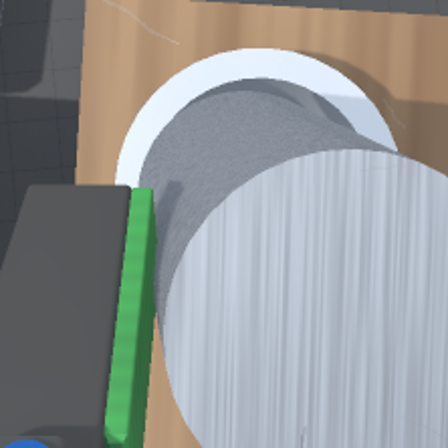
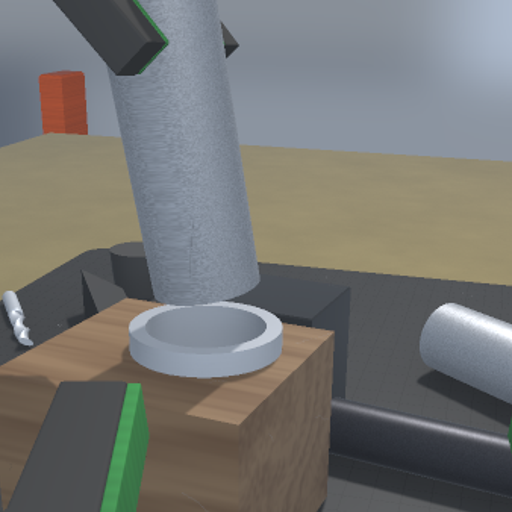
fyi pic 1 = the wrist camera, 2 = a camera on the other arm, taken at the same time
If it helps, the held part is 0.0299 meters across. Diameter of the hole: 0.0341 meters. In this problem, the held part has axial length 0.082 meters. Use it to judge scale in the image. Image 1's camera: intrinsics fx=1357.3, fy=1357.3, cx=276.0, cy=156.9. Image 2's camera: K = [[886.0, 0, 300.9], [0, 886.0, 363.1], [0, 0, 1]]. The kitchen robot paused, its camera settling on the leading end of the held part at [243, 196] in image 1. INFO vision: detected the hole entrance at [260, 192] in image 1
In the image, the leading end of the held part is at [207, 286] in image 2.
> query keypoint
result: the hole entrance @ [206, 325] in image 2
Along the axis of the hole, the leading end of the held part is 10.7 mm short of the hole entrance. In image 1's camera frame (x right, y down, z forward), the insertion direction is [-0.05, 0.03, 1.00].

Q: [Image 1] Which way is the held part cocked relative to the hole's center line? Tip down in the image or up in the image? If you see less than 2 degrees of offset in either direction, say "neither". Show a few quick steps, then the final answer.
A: Tip at [243, 196]
50 mm back along its center line: [293, 261]
If it were straight, that would be at [257, 194]
The difference has a component of 66.6 px down in the image
At about 9.62 px/mm, that's 66.6 / 9.62 = 6.9 mm
Its back end leans asin(6.9 / 50) = 8° that way, so its tip points up in the image
Answer: up
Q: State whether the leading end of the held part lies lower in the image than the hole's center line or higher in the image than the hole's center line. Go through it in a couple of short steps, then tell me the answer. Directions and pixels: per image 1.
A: Tip at [243, 196], hole at [260, 192]
Gap along the axis ≈ 10.7 mm
Pushed straight in, it lands at [241, 197]
Its miss has a component of 5.2 px down in the image
Scale that way ≈ 6.73 px/mm
Offset = 5.2 / 6.73 = 0.8 mm
Answer: lower
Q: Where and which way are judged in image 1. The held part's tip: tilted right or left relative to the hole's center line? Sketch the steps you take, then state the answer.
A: Tip at [243, 196]
50 mm back along its center line: [293, 261]
If it were straight, that would be at [257, 194]
The difference has a component of 35.8 px right
At about 9.59 px/mm, that's 35.8 / 9.59 = 3.7 mm
Its back end leans asin(3.7 / 50) = 4° that way, so its tip points left
Answer: left
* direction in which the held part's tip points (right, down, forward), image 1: [-0.13, -0.11, 0.99]
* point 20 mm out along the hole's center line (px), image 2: [205, 256]
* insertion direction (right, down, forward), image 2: [-0.03, 0.92, 0.39]
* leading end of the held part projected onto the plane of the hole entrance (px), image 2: [207, 322]
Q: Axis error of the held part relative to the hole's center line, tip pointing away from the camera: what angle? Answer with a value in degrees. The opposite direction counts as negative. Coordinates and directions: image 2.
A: 1
